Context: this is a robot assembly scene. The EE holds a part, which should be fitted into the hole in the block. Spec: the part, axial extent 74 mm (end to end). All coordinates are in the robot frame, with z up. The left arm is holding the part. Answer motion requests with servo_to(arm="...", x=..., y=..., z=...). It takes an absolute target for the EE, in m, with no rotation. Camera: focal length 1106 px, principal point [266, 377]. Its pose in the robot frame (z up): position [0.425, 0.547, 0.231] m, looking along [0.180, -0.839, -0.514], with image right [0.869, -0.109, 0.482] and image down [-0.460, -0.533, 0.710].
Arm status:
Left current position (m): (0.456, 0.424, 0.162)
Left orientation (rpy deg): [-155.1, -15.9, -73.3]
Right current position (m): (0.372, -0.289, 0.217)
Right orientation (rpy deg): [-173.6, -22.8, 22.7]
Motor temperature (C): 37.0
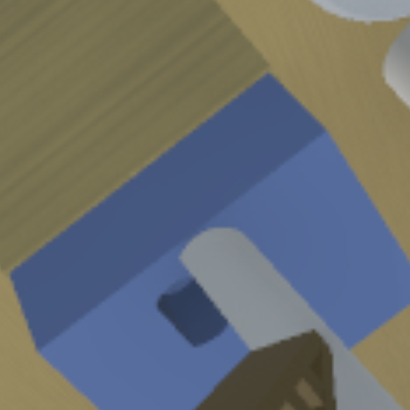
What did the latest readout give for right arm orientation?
[-173.6, -22.8, 22.7]

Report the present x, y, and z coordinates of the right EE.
(0.372, -0.289, 0.217)
